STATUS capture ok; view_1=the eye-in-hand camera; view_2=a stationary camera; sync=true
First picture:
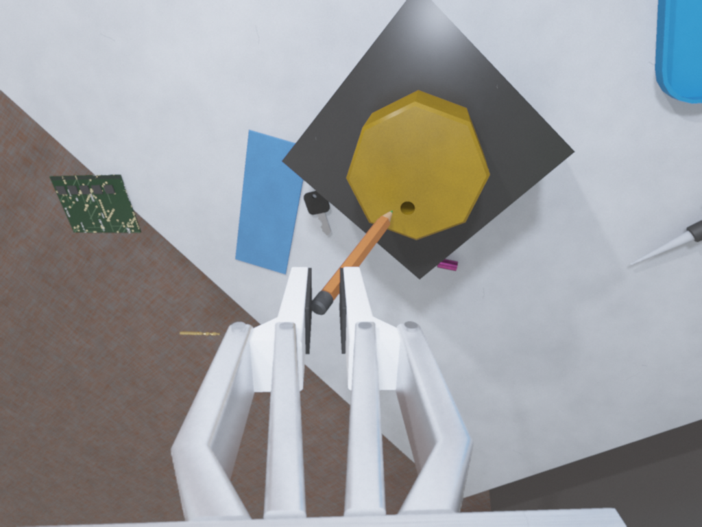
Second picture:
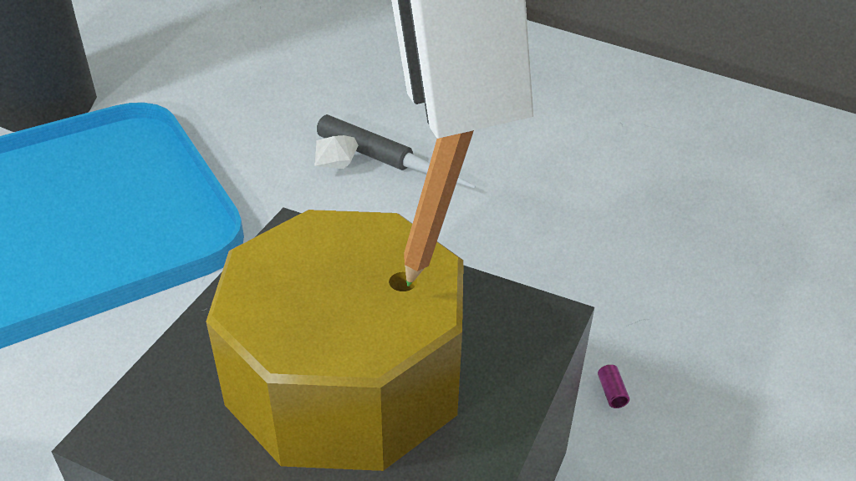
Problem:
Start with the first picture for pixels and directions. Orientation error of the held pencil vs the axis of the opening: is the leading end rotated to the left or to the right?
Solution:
Right
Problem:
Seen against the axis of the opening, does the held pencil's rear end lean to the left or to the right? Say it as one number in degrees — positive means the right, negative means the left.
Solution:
-14
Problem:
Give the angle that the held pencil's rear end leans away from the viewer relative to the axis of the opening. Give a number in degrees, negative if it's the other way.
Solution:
8
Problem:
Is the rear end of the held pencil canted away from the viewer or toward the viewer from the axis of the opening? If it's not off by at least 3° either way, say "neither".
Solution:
Away
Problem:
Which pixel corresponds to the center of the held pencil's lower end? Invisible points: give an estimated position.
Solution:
[392, 210]
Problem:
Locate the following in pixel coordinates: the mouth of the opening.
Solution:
[407, 208]
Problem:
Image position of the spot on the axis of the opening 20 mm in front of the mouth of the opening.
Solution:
[405, 222]
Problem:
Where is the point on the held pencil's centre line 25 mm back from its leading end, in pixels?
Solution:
[375, 232]
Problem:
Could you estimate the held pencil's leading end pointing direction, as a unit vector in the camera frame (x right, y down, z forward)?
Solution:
[0.42, -0.55, 0.72]
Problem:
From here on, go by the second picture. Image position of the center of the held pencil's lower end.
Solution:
[408, 285]
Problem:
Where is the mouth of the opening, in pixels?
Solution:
[402, 281]
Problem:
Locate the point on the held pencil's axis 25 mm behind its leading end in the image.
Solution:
[424, 234]
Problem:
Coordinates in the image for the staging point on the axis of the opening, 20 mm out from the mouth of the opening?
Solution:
[402, 230]
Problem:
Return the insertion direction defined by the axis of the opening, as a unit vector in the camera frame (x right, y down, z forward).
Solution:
[-0.01, 0.75, 0.66]
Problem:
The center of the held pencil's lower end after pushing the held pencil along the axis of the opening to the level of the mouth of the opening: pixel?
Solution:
[408, 300]
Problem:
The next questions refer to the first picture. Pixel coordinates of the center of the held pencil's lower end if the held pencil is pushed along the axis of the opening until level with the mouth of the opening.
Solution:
[393, 206]
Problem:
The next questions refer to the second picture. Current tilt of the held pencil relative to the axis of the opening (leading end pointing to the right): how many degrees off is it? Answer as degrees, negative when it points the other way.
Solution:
-10
